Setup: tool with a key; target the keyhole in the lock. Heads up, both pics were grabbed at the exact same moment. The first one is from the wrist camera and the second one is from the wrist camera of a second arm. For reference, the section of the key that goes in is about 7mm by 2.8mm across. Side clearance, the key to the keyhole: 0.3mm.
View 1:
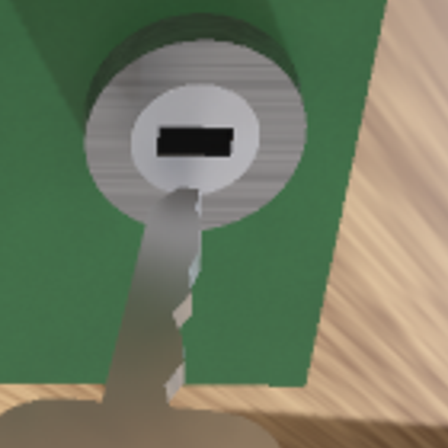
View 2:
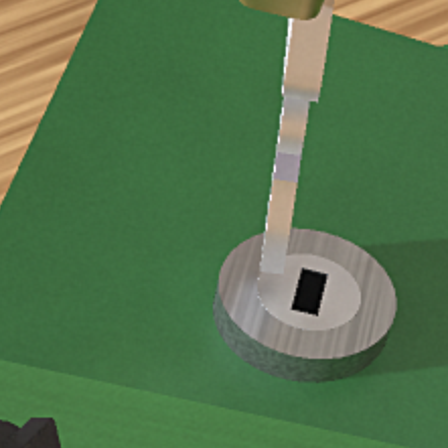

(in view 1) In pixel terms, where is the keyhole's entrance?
[194, 141]

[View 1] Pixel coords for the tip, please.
[189, 198]

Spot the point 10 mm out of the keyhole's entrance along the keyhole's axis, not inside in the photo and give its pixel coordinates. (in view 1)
[200, 202]

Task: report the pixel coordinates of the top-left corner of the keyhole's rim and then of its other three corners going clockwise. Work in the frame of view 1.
[158, 126], [234, 127], [230, 156], [156, 155]

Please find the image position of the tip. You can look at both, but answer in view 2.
[272, 268]

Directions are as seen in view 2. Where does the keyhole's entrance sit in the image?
[309, 291]

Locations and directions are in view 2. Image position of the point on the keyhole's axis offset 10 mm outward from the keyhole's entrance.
[324, 240]

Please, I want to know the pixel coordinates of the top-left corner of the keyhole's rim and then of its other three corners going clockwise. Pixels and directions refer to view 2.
[301, 267], [328, 274], [317, 316], [290, 309]

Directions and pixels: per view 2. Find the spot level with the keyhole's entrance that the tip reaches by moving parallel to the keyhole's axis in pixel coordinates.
[268, 280]

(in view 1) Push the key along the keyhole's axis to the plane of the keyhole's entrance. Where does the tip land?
[188, 184]

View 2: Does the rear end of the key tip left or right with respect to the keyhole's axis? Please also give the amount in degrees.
left, 5°

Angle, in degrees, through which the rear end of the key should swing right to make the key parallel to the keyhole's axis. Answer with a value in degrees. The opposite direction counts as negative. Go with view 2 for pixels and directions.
+5

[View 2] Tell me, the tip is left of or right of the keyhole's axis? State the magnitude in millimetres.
left, 5.2 mm

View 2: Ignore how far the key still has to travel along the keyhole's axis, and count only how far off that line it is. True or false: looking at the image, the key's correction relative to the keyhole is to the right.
True

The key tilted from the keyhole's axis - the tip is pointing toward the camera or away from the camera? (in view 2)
toward

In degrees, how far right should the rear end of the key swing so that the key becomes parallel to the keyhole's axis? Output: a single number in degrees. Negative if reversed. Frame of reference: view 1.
+12

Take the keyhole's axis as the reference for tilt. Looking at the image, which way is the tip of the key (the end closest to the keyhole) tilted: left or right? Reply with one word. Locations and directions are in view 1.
right
